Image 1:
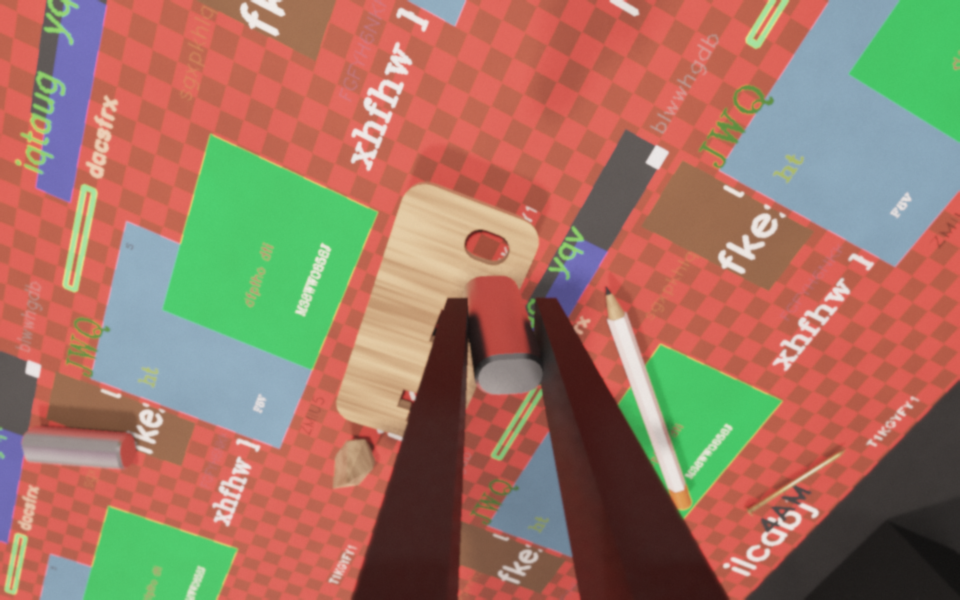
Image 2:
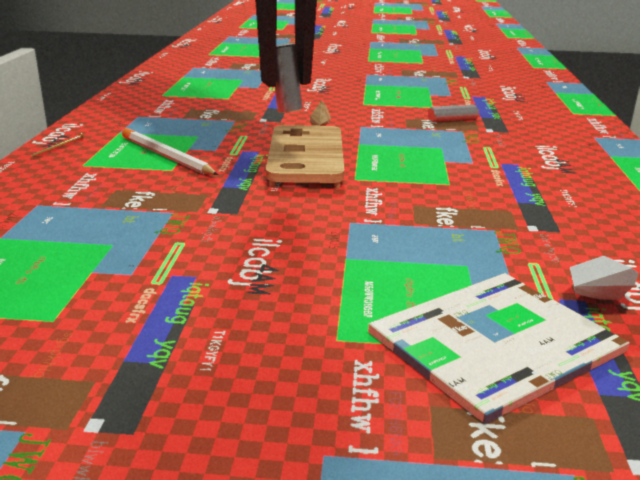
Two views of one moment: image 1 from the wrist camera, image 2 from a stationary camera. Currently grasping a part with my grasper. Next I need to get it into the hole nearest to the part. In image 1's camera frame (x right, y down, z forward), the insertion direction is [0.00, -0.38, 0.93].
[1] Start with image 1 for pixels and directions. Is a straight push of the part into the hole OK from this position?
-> Not yet. Tilt the part's tail end 5° left and 7° to the near side, pivoting on its leading end. Twist it 21° clockwise, as seen from its tail end. Move the part 1 mm left and 4 mm to the near side. Then slide it straight in.
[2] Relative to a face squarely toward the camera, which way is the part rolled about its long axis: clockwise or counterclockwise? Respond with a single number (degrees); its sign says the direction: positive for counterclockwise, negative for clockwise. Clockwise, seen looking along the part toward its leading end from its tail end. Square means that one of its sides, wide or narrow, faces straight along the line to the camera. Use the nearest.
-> -13
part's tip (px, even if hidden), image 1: (490, 291)
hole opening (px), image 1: (486, 247)
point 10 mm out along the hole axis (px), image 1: (487, 254)
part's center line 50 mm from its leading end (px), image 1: (510, 375)
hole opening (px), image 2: (292, 165)
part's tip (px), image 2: (290, 110)
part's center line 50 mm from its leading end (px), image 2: (282, 45)
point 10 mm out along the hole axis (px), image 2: (292, 154)
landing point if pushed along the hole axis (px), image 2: (290, 164)
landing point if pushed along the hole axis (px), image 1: (488, 255)
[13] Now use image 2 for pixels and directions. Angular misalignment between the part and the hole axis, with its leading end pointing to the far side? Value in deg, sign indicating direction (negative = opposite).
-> -5
